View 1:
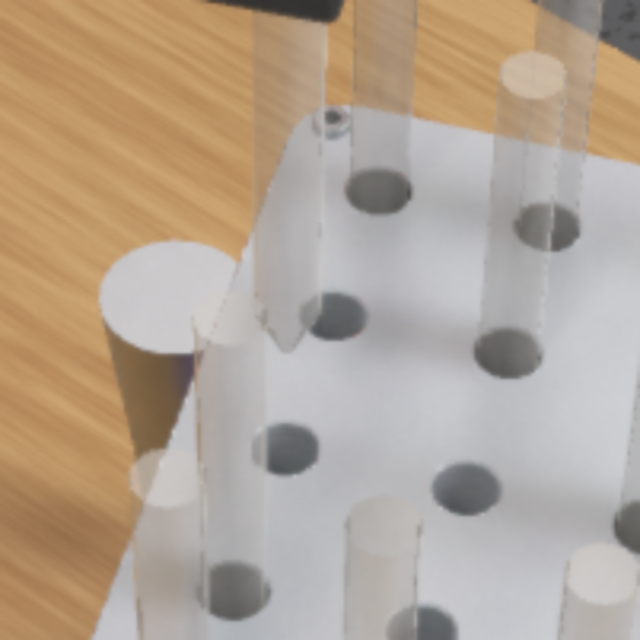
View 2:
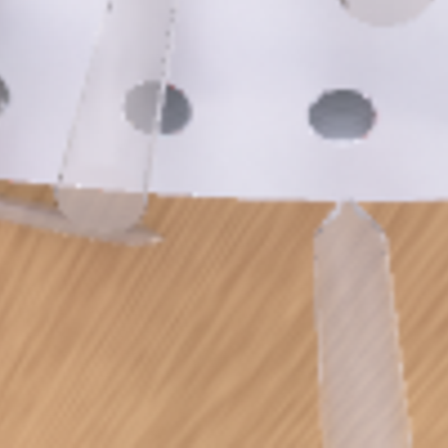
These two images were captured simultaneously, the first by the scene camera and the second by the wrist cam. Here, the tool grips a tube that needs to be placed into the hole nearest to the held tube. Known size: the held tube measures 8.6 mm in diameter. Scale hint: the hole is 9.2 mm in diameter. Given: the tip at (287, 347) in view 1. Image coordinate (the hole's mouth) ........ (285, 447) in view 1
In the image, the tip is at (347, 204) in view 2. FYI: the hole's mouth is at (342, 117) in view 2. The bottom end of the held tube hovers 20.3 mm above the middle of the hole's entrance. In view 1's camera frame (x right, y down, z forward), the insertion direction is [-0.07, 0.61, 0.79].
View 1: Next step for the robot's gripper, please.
It's lined up and straight, so push it straight in.
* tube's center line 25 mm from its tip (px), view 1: (288, 214)
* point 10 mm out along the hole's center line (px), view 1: (285, 399)
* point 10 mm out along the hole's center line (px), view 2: (345, 158)
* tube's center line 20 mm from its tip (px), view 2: (355, 308)
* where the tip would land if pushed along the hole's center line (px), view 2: (340, 117)
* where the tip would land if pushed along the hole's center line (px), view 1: (286, 446)
